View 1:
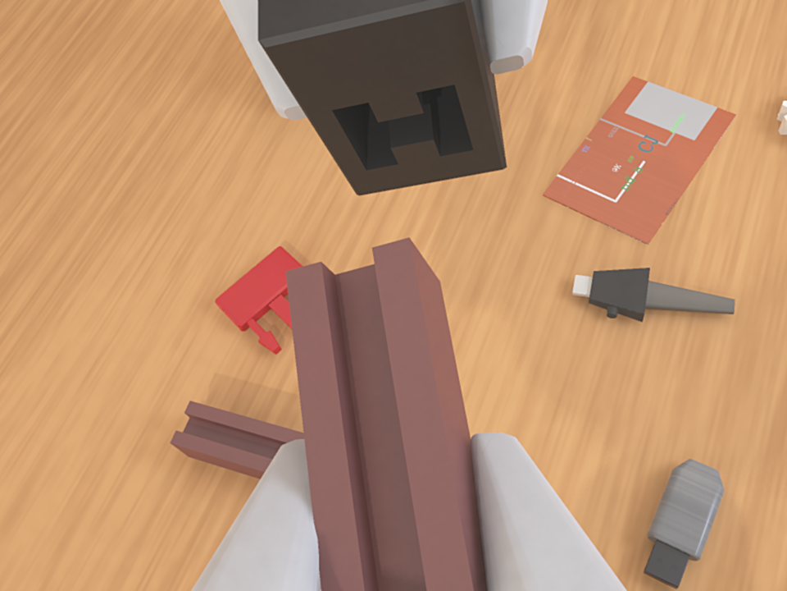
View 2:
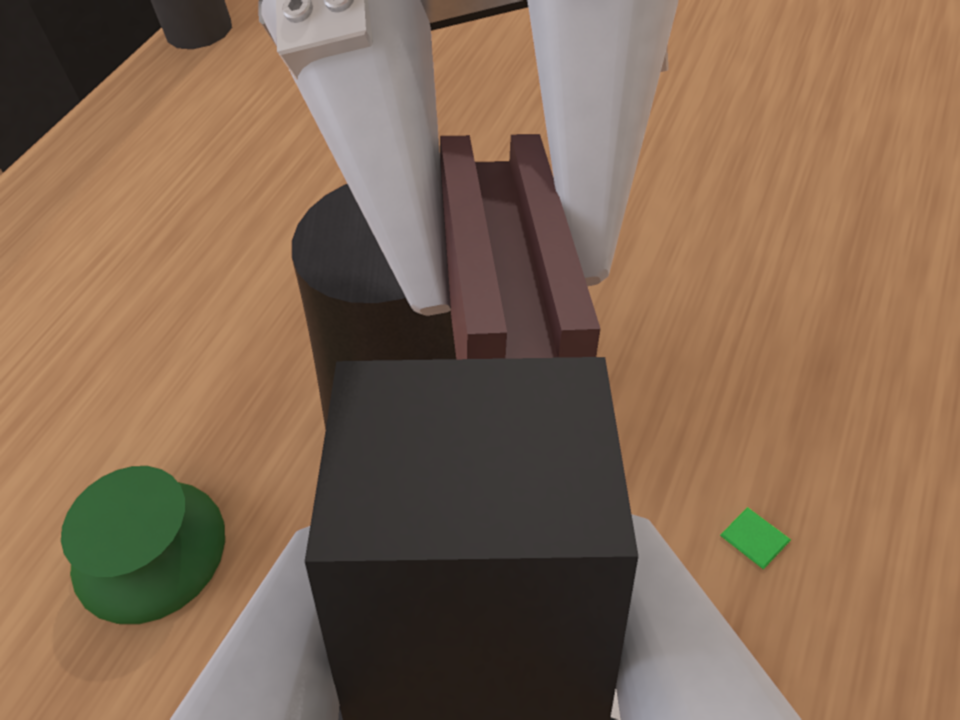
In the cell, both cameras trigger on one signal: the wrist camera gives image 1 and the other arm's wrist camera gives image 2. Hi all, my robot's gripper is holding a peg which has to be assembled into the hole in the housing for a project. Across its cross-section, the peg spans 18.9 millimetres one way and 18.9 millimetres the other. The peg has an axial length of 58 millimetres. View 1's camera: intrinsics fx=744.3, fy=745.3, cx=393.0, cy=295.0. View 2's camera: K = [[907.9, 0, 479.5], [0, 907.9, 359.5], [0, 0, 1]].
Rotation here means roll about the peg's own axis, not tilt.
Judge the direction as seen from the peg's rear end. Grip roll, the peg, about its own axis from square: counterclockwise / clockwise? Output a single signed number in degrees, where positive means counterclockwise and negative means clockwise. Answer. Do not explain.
16
